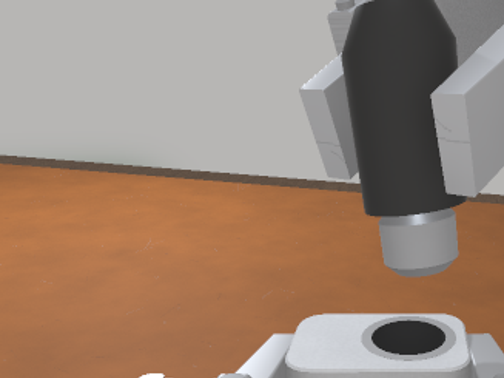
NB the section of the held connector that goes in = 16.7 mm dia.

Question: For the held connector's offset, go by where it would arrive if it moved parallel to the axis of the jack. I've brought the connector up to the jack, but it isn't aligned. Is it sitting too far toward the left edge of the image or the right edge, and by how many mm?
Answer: The right edge, 3.1 mm
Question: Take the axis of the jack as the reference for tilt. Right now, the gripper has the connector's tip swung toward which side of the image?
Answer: Right
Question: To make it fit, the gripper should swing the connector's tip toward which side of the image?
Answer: Left
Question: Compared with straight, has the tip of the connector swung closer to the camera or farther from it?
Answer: closer
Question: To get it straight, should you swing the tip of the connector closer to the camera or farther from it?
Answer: farther
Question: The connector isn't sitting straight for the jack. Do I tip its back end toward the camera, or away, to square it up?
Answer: Toward
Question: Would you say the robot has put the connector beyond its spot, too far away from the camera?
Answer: Yes
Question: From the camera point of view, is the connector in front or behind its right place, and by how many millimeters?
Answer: Behind, 4.0 mm
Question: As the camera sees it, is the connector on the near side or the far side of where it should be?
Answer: the far side
